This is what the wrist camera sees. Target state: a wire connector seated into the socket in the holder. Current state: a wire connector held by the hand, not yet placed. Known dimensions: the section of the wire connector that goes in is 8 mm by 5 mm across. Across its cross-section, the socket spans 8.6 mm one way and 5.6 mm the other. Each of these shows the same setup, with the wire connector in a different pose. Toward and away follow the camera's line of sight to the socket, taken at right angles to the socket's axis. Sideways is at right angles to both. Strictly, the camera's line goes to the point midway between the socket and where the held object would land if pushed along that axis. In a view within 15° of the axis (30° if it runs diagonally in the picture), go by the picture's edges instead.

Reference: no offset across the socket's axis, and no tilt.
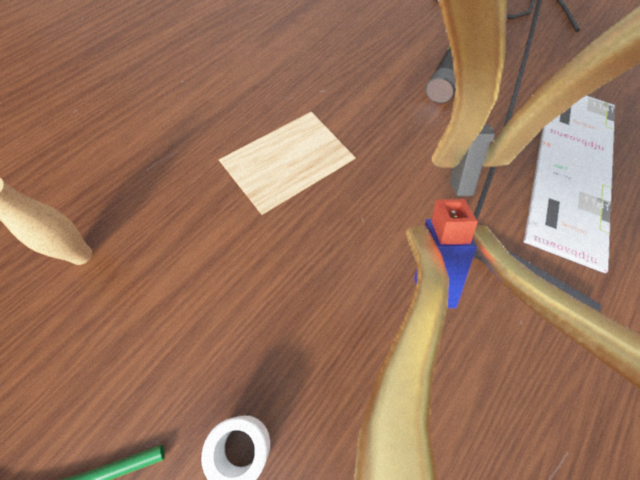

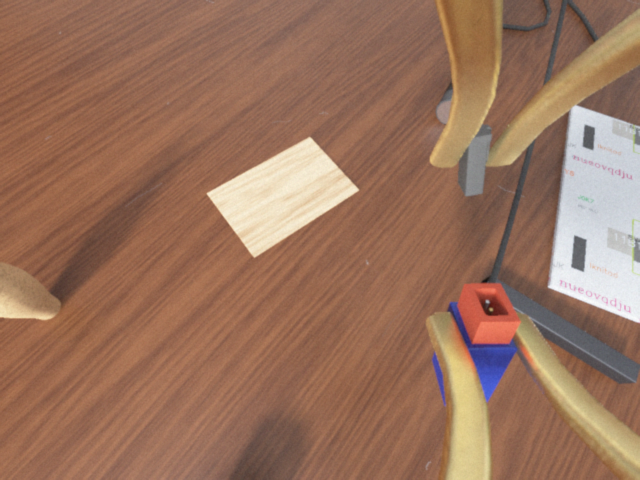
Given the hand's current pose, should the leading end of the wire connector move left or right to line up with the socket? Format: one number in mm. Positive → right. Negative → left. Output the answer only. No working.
+13.9

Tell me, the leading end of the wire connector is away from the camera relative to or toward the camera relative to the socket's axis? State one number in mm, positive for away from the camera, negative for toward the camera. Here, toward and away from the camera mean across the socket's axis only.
+30.8

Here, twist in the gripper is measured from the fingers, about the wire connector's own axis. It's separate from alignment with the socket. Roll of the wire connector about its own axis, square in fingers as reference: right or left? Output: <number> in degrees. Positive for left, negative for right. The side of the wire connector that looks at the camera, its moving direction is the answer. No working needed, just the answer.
0

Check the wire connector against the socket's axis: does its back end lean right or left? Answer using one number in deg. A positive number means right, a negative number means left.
-8

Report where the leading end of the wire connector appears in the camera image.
(469, 188)

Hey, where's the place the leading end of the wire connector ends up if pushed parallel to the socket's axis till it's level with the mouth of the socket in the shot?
(460, 220)

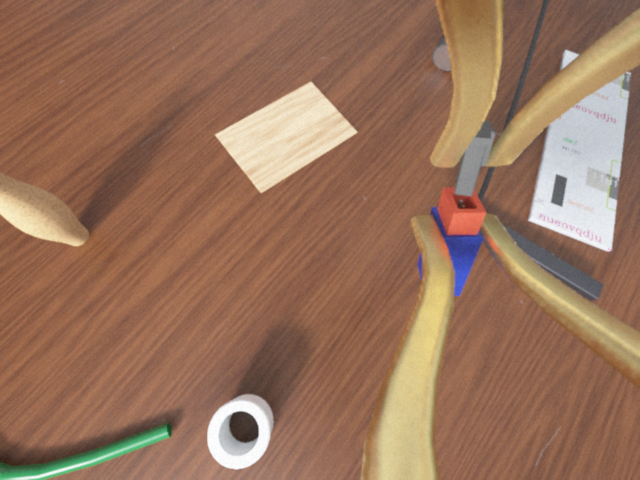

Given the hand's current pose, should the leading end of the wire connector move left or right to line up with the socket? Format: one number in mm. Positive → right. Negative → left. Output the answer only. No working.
+1.1

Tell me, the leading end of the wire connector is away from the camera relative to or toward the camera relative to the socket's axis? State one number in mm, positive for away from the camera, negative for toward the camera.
+2.4

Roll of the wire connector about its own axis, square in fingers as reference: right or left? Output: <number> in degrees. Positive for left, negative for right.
+18

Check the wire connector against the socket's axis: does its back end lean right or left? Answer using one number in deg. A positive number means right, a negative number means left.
-2

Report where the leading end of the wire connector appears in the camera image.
(463, 187)

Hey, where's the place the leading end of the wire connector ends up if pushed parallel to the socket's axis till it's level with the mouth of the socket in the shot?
(461, 194)

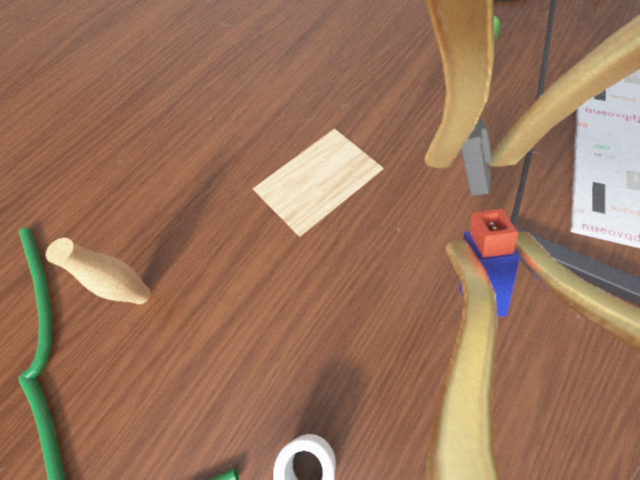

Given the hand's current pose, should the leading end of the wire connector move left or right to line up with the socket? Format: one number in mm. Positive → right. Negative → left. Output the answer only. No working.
+4.8

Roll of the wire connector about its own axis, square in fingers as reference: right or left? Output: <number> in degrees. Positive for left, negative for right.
+23

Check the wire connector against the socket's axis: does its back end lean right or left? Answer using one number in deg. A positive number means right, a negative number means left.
-12

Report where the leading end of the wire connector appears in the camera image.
(480, 187)

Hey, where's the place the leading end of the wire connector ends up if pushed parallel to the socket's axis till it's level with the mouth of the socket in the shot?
(477, 220)

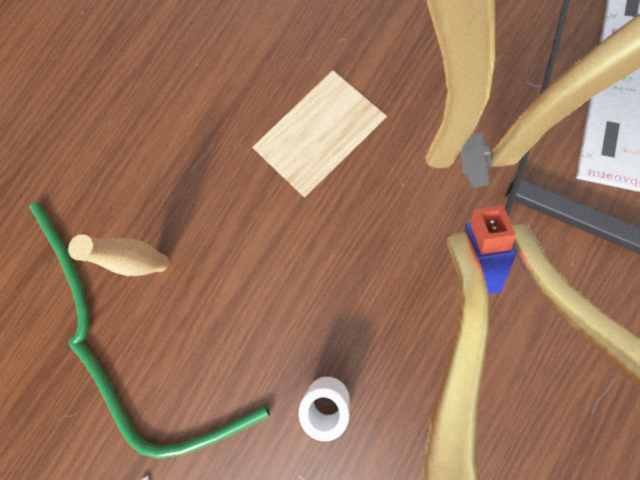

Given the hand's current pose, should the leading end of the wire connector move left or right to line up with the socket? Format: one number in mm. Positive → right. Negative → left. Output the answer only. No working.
+7.1

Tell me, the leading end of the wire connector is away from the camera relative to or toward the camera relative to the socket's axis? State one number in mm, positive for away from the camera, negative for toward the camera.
+5.5

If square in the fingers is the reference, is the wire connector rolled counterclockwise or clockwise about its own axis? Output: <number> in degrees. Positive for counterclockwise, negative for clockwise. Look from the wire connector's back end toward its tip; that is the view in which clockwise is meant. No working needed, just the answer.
0

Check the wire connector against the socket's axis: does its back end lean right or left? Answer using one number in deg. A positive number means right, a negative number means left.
-6

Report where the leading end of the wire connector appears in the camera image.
(479, 174)

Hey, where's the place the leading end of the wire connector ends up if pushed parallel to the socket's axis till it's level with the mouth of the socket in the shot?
(473, 205)

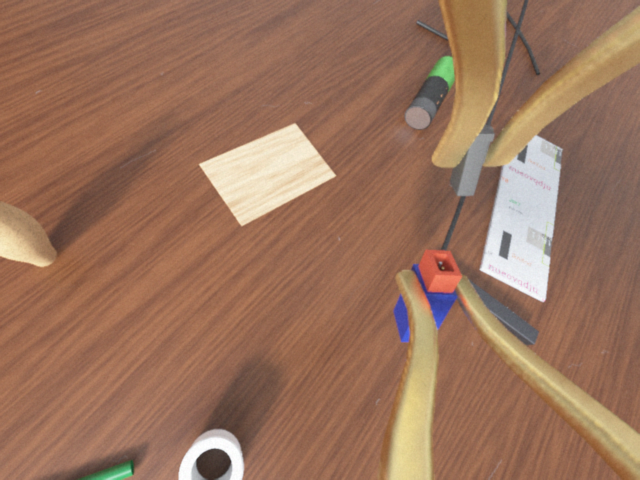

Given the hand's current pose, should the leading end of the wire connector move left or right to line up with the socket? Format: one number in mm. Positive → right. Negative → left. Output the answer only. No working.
+4.8

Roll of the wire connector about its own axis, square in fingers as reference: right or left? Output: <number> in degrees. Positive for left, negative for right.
0

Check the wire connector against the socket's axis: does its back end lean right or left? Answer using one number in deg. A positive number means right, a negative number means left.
-9

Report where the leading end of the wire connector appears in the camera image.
(461, 189)

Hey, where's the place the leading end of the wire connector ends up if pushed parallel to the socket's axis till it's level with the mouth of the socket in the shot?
(429, 256)

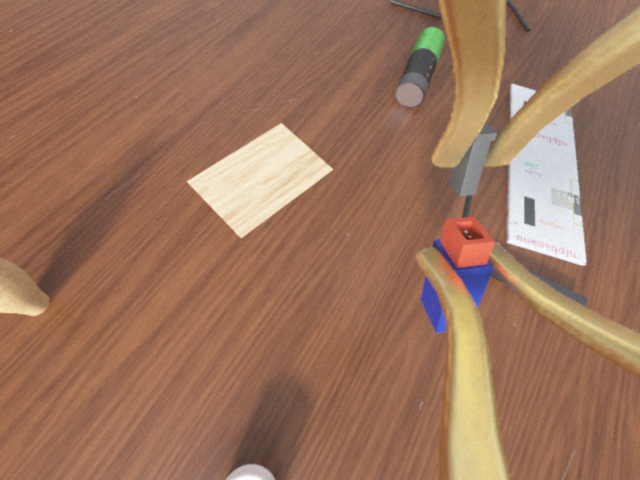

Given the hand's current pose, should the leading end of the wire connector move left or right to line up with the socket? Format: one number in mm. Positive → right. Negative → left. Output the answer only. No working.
+5.2

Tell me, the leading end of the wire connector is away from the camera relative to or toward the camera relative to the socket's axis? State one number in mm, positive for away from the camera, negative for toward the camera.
+7.7

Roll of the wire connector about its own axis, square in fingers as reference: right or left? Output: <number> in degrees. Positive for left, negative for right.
-10

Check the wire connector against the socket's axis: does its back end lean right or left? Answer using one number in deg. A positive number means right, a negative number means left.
0

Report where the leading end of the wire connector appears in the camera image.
(461, 189)

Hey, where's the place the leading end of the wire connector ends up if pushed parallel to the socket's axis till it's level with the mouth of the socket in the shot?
(455, 212)

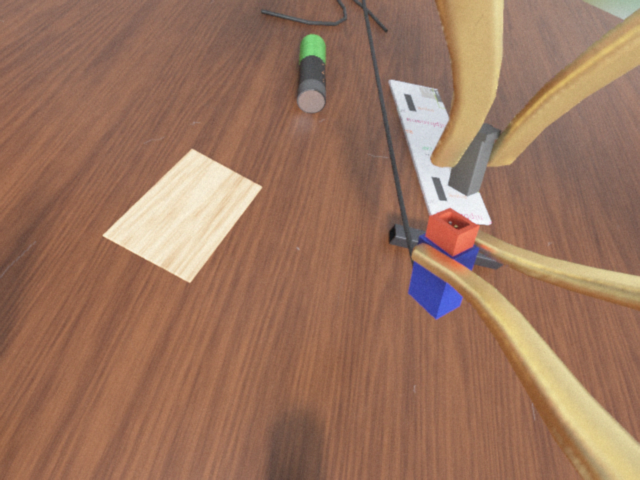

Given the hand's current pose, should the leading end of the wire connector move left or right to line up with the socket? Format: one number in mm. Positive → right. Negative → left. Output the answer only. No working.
-0.1

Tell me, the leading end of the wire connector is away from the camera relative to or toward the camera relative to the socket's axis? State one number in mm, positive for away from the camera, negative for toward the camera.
-0.2

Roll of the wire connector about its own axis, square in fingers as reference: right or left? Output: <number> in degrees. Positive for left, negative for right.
-30

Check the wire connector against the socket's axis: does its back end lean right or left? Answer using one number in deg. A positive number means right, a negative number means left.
0

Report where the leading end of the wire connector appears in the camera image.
(462, 189)

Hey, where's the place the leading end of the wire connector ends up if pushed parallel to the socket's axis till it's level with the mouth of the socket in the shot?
(454, 220)
